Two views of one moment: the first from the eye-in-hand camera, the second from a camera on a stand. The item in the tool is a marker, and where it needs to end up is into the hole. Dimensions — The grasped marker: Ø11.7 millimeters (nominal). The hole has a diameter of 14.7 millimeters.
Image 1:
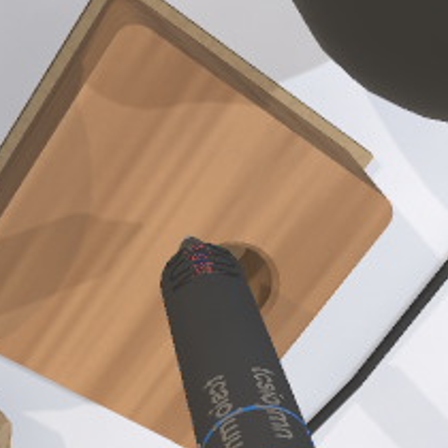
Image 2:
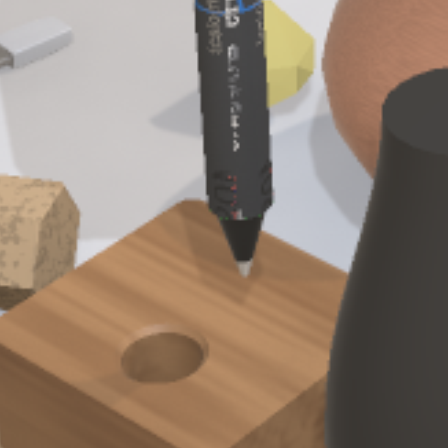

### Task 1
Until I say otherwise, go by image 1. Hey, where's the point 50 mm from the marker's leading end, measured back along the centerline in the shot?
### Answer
[244, 413]

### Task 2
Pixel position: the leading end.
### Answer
[188, 237]

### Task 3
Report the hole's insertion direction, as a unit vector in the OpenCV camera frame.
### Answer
[-0.17, -0.53, 0.83]

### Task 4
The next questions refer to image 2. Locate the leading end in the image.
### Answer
[244, 274]

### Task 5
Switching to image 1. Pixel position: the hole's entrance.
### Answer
[231, 288]

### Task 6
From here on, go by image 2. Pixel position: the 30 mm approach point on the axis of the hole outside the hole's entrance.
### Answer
[150, 214]

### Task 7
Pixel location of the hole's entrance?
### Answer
[161, 353]

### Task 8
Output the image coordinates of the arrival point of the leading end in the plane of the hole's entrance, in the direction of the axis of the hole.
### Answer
[247, 325]

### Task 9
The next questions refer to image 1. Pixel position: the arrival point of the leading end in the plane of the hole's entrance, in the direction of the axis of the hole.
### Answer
[179, 210]

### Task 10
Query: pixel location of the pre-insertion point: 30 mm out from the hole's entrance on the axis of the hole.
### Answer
[264, 376]

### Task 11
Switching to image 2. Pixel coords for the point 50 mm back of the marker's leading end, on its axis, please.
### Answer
[230, 35]

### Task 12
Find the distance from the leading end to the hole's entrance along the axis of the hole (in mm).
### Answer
11.2 mm

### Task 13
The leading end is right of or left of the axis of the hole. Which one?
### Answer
right

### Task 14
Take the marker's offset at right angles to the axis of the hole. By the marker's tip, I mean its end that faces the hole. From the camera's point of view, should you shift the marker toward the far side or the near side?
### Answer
The near side

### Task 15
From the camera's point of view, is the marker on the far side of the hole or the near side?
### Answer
The far side
